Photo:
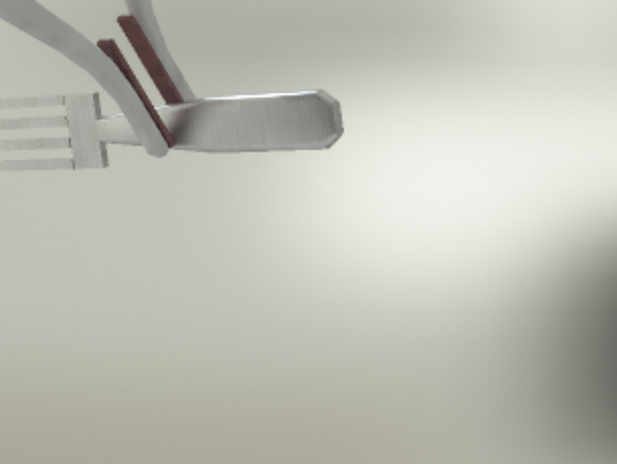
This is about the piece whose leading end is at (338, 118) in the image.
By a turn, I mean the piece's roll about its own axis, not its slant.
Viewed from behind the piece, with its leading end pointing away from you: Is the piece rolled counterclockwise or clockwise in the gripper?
Counterclockwise

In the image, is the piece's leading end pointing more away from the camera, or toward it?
Toward

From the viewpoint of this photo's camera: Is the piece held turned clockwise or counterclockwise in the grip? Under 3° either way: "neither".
Clockwise
